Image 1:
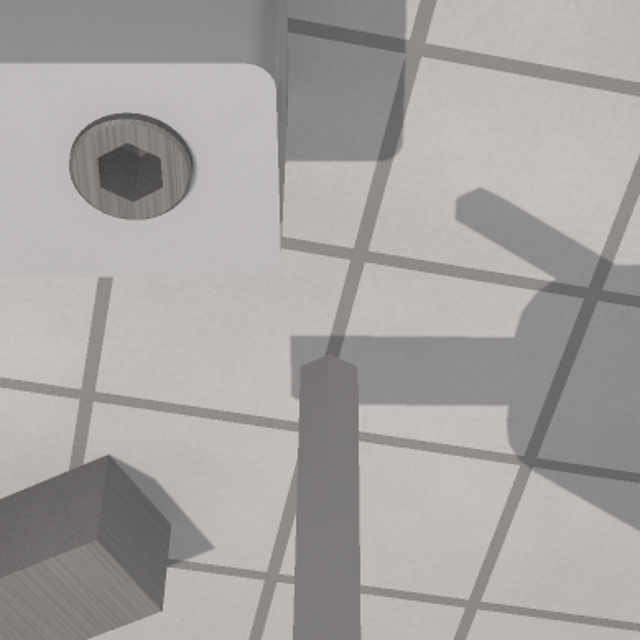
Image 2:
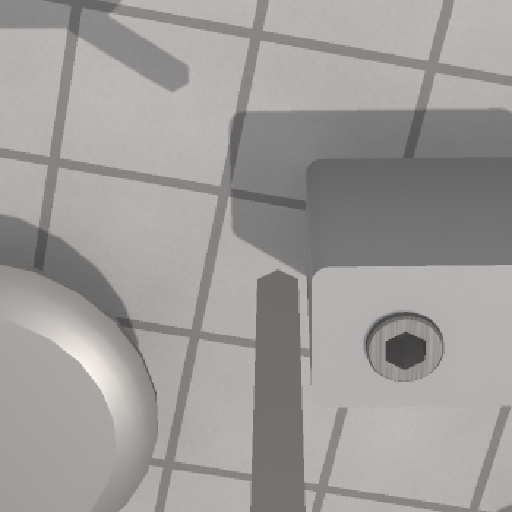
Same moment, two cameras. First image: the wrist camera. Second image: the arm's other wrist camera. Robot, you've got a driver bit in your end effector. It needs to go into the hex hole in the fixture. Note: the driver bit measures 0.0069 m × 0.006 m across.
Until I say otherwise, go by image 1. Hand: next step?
Shift the driver bit 2.20 cm left and 1.66 cm closer to the camera. Then slide it straight in.
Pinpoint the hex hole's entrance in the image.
x=130, y=172
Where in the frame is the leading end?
x=329, y=376
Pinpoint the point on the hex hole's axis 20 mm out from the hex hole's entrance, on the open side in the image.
x=110, y=296
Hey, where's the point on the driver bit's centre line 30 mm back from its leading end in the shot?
x=327, y=594
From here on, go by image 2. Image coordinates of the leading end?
x=277, y=287
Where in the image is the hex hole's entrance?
x=405, y=350
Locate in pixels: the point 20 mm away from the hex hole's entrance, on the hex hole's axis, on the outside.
x=420, y=438
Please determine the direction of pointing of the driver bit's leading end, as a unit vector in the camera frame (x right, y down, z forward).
[0.00, -0.32, 0.95]
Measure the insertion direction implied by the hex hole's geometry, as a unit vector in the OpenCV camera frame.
[0.00, -0.32, 0.95]
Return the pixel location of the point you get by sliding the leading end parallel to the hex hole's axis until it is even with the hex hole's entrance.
x=277, y=250
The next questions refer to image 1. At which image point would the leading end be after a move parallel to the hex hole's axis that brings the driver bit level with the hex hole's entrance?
x=329, y=314
